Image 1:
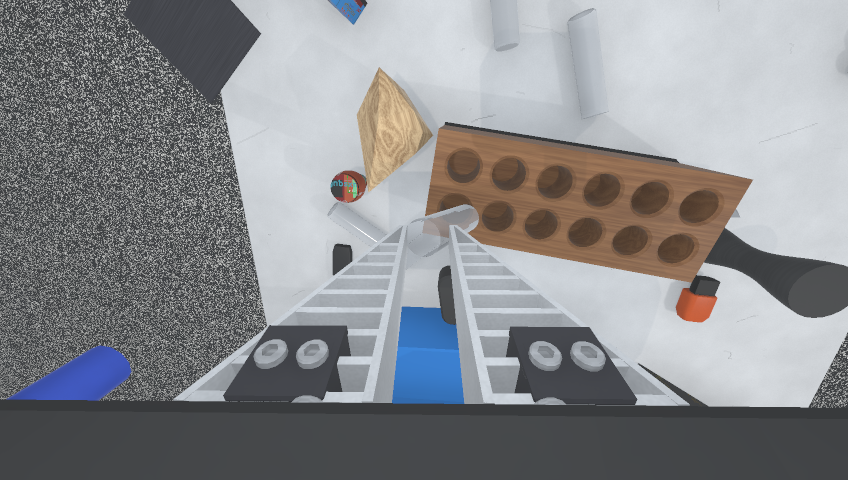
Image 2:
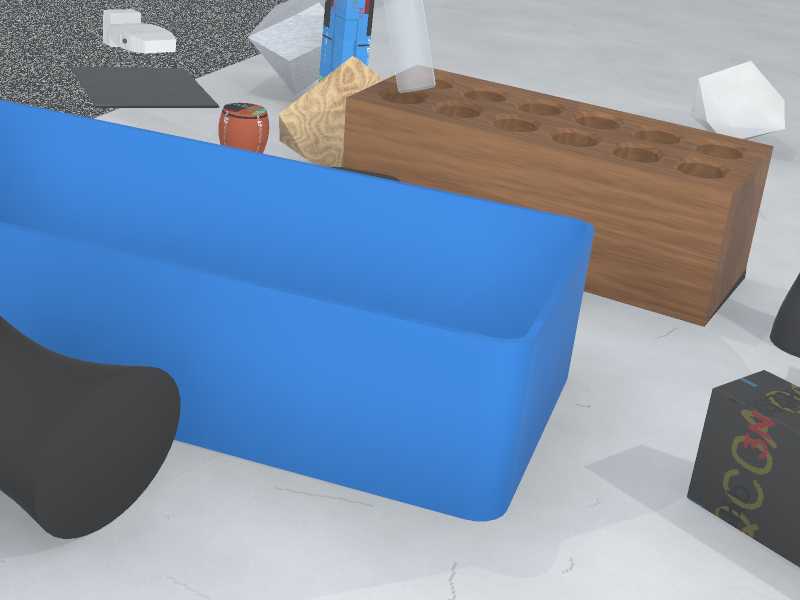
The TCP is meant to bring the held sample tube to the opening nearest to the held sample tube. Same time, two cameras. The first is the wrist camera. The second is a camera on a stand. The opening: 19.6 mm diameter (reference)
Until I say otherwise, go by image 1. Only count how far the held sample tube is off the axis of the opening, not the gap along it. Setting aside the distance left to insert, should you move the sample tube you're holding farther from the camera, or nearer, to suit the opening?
Nearer
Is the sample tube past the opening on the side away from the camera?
Yes
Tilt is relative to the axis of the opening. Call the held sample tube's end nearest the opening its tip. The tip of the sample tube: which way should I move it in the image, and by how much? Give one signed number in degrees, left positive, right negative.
18°
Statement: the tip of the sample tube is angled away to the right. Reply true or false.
true
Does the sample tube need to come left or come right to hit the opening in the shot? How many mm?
Left, 7.0 mm
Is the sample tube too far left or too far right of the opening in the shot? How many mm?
Right, 7.0 mm
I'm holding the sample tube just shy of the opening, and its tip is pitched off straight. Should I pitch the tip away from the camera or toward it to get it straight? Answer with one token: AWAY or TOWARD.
TOWARD
